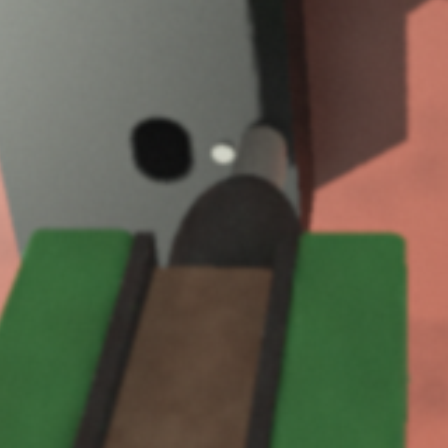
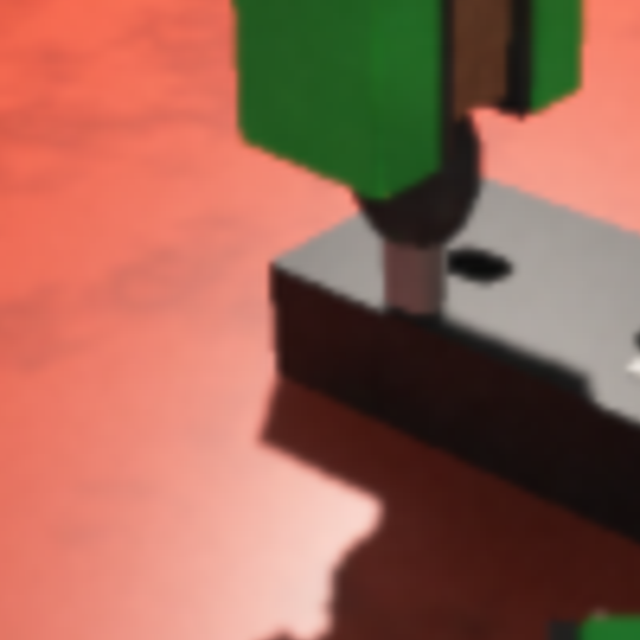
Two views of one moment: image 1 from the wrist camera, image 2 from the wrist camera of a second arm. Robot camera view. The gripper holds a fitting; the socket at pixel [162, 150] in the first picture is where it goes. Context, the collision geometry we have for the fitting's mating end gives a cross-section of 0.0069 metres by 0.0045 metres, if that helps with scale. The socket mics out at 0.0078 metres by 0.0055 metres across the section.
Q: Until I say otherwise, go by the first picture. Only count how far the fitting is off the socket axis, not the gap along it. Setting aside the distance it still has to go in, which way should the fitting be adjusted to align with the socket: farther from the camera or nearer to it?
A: Farther
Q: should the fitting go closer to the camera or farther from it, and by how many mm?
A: farther from the camera, 3 mm
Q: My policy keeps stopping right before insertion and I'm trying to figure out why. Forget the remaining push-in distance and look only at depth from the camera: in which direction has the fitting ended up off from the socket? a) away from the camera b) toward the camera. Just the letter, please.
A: b
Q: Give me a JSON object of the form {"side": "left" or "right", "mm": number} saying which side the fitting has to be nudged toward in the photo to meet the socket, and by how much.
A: {"side": "left", "mm": 9}
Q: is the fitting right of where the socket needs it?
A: yes
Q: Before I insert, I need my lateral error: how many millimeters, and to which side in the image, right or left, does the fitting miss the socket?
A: 9 mm, right
